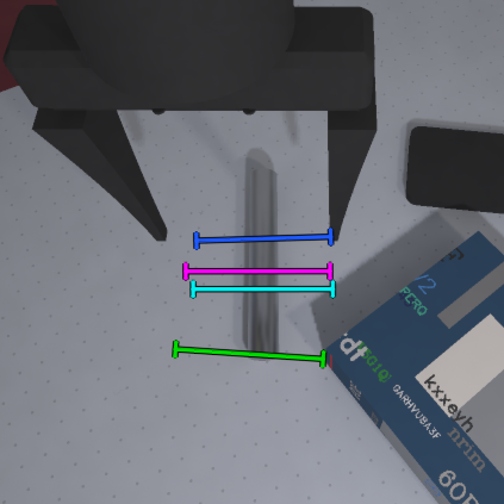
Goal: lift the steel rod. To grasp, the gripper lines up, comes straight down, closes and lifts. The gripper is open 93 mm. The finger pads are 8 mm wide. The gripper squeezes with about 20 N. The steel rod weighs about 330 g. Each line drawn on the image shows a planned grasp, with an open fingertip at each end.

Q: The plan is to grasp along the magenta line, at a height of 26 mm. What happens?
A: The fingers miss it, and close on air.
